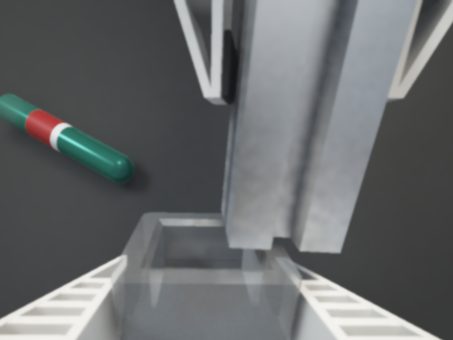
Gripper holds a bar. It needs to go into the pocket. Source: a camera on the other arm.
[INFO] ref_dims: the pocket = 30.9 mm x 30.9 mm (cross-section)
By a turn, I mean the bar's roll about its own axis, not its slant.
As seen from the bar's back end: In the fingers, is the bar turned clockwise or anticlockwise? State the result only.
anticlockwise
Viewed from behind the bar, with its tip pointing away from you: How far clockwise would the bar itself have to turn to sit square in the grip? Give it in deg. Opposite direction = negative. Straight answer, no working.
11.3
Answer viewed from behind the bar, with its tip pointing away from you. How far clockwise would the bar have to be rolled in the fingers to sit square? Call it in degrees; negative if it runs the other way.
11.3
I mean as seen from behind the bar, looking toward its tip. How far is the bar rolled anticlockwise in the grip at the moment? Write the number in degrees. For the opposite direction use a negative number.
11.3
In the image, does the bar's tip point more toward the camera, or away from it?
away
